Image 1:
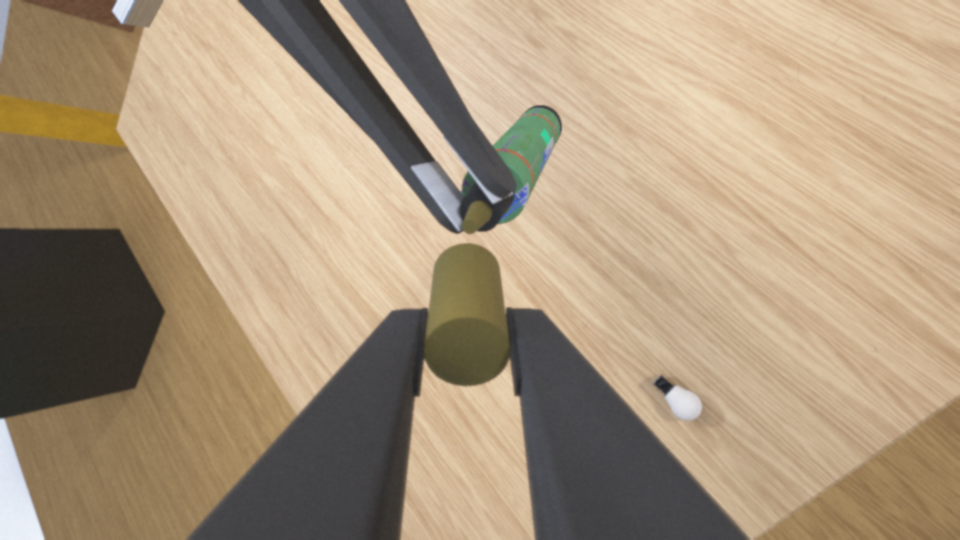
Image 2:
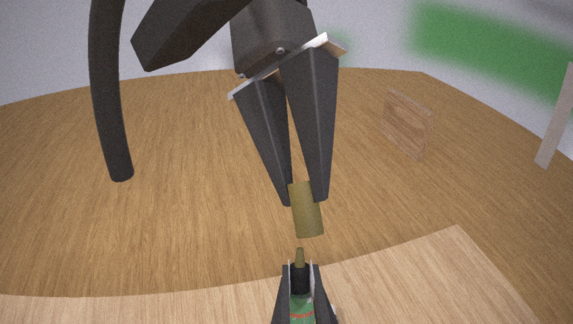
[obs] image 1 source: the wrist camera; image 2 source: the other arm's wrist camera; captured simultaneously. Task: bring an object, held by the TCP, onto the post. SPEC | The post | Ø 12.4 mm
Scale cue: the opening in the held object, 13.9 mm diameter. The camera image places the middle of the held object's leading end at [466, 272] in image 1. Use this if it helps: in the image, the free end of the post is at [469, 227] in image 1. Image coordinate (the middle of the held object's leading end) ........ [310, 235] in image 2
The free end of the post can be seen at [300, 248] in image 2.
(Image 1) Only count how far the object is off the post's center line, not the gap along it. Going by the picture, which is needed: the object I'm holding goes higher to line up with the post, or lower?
higher

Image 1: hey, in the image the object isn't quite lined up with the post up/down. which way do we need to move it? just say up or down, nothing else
up

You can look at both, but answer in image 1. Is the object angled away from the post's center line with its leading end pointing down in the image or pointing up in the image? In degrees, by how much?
up, 2°

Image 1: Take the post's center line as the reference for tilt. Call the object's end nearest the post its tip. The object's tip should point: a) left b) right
b

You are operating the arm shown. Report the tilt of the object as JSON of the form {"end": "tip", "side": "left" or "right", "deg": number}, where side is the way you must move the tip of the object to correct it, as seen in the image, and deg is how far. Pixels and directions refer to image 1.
{"end": "tip", "side": "right", "deg": 15}
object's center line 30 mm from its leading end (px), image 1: [467, 350]
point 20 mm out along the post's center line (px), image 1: [444, 262]
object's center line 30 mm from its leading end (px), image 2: [301, 183]
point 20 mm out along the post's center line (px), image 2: [300, 213]
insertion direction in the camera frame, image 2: [0.00, 1.00, 0.07]
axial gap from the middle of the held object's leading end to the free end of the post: 4.8 mm
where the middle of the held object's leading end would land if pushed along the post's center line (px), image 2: [310, 243]
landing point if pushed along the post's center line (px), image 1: [471, 264]

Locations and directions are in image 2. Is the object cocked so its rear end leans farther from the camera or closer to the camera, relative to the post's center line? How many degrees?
farther, 11°

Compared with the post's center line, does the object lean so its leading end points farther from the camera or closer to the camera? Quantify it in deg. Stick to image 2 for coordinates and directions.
closer, 11°
